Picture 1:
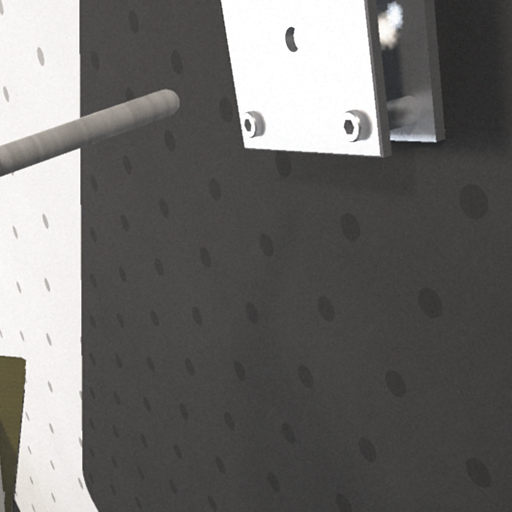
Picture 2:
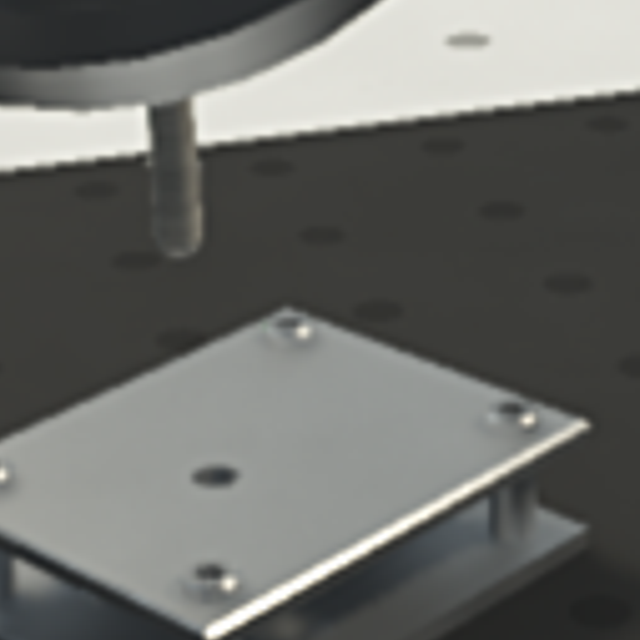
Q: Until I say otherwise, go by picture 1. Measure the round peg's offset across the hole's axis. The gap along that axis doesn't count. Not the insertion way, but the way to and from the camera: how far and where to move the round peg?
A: 1.8 mm farther from the camera

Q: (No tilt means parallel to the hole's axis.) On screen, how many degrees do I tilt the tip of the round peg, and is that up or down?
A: 5°, down

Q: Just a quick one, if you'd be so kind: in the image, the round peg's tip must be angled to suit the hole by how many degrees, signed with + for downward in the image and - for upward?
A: +5°

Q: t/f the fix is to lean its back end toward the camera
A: false

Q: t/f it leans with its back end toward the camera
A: true

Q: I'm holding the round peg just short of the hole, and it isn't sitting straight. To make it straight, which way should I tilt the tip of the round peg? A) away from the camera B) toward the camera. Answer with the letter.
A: B

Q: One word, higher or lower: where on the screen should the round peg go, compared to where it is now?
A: higher

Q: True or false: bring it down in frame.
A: False
